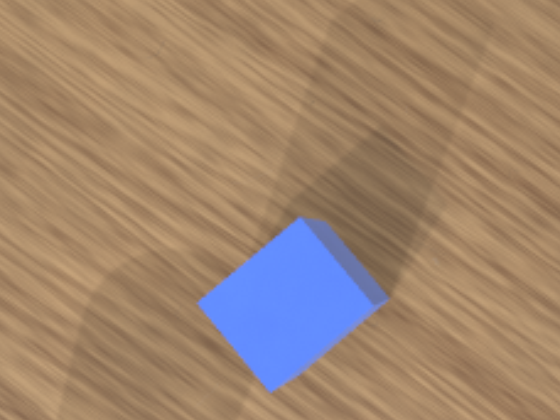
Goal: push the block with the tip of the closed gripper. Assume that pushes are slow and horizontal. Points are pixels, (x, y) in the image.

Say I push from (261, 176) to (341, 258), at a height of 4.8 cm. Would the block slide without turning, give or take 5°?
No.
